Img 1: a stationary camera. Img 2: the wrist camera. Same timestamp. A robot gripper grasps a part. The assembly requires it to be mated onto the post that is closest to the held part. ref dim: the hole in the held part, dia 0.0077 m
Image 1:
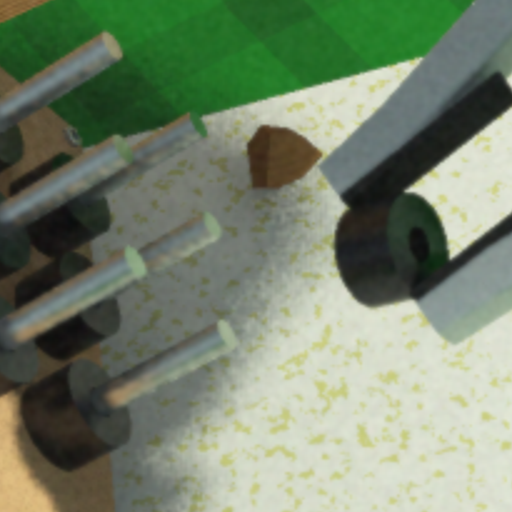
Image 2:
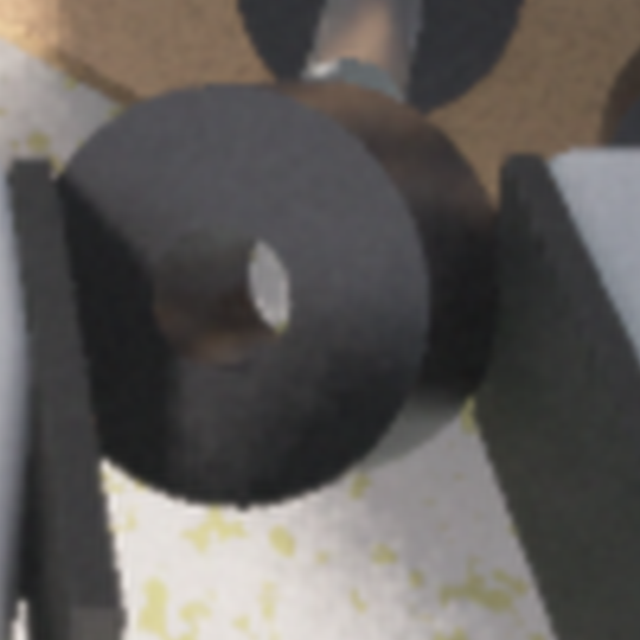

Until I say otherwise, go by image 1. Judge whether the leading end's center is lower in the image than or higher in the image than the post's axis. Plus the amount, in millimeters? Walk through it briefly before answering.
Leading end at (365, 257), post at (227, 334)
Gap along the axis ≈ 37.7 mm
Pushed straight on, it lands at (225, 332)
Its miss has a component of 2.0 px toward the top of the picture
Scale that way ≈ 4.48 px/mm
Offset = 2.0 / 4.48 = 0.4 mm
So: 0.4 mm higher

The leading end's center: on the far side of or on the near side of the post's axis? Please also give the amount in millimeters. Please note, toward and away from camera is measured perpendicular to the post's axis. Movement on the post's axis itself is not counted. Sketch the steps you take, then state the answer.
Image 1: leading end at (365, 257), post at (227, 334)
Image 2: leading end at (314, 276), post at (349, 108)
Let g be the gap along the axis, d the offset away from image 1's camera, and s the offset downward in image 1
s ≈ -0.4 mm
In image 1 it looks 34.3 mm out along the axis: 0.91 g + 0.41 d = 34.3
In image 2 it looks 9.7 mm out along the axis: 0.28 g + 0.86 d + 0.42 s = 9.7
Solving: g = 38.1 mm, d = -0.9 mm
So: 0.9 mm to the near side

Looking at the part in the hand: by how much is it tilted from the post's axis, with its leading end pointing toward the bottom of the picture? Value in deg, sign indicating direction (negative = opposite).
-12

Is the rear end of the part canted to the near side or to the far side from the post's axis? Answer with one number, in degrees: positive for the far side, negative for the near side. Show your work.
If it were straight, the part would be seen about 71° from end-on
It's seen about 55° from end-on
Its rear end leans 71 - 55 = 16° to the near side, so its leading end points to the far side
So: -16
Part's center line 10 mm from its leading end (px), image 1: (402, 248)
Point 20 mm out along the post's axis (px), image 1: (300, 294)
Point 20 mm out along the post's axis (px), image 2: (329, 195)
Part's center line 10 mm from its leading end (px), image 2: (251, 291)
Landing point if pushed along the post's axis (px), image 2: (354, 99)

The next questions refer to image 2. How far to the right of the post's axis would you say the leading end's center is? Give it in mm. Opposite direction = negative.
0.2
